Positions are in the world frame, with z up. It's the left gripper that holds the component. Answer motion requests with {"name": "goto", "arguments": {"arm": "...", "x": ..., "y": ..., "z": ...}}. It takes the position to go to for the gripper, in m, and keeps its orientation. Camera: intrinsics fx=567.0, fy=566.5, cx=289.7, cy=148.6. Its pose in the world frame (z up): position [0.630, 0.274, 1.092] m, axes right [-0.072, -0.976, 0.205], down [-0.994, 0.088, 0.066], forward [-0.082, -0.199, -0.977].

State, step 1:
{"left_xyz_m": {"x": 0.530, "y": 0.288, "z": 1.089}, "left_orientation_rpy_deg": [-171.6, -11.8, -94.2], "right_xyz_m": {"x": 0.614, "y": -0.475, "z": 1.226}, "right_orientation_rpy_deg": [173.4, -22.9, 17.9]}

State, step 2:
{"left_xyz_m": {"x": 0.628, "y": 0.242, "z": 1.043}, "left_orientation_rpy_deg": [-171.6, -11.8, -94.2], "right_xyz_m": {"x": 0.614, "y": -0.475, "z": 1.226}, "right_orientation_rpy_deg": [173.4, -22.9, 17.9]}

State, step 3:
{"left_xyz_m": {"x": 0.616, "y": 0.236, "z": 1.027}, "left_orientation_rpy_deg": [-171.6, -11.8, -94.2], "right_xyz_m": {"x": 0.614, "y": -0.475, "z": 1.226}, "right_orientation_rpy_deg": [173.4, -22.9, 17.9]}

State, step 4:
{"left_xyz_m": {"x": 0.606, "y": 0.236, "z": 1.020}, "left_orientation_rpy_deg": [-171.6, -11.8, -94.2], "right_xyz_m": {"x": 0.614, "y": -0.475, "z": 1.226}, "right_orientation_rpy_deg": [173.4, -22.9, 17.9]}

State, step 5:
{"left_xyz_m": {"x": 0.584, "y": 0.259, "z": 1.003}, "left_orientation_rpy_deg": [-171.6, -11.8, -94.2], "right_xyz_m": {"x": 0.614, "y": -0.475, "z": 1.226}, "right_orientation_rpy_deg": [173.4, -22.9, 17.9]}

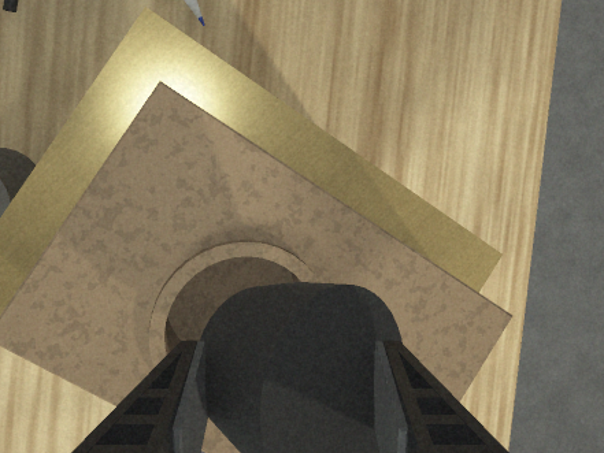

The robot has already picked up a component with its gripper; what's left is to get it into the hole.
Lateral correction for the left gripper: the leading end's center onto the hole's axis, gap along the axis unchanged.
{"name": "goto", "arguments": {"arm": "left", "x": 0.585, "y": 0.260, "z": 1.003}}
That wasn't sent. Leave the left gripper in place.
{"name": "goto", "arguments": {"arm": "left", "x": 0.584, "y": 0.259, "z": 1.003}}
